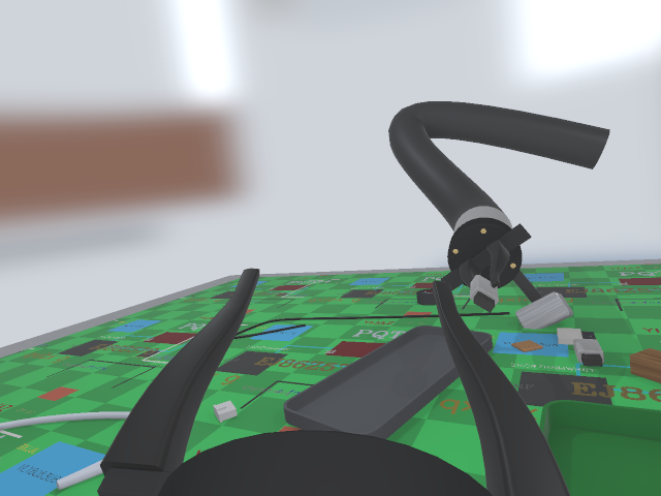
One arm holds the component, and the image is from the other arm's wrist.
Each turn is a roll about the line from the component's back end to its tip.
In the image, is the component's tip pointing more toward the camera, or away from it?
Toward
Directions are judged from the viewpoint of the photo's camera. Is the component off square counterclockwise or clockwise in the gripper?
Counterclockwise
